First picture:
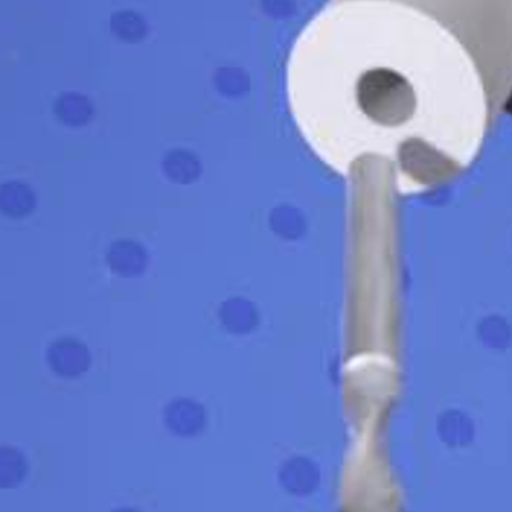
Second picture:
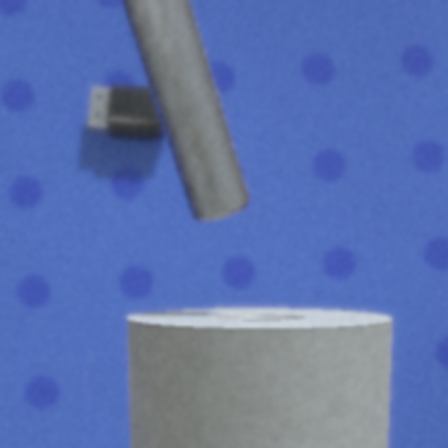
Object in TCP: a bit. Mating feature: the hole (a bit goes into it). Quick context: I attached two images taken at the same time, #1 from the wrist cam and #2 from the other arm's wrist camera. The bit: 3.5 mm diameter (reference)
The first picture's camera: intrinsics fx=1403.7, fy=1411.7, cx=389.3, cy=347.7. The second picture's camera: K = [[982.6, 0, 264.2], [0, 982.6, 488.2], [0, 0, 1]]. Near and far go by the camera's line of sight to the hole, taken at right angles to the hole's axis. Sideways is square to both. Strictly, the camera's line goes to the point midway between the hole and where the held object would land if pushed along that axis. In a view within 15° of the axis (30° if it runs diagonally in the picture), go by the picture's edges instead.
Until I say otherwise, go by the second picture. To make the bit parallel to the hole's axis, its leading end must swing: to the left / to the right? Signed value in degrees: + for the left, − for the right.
18
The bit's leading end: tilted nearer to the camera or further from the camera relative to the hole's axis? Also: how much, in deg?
8° further
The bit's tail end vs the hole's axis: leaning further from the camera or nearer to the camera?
nearer
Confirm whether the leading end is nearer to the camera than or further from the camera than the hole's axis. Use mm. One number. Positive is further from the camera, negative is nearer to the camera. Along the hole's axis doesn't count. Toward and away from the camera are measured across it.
2
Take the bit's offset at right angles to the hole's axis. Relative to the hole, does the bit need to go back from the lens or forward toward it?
Forward toward the lens, 2 mm.
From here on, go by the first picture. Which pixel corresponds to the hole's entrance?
[384, 100]
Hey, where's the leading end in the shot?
[372, 171]
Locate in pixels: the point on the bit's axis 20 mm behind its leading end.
[371, 353]
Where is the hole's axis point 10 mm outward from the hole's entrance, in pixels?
[334, 168]
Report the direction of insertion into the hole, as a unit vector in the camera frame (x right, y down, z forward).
[0.33, -0.57, 0.75]
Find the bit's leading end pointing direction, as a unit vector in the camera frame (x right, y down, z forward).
[-0.01, -0.62, 0.79]
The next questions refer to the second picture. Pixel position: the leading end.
[223, 214]
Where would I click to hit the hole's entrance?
[259, 317]
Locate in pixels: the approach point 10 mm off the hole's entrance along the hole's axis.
[260, 127]
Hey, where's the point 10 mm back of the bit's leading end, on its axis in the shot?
[164, 27]
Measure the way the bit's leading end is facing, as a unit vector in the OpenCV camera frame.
[0.30, 0.88, 0.37]
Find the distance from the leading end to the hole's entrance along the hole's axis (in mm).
6
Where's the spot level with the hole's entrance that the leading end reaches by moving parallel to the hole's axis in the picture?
[224, 314]
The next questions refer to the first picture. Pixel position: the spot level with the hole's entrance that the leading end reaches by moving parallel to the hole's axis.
[398, 133]
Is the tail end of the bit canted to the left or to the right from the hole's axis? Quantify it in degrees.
17° right
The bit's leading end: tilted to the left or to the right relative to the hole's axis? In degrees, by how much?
17° left
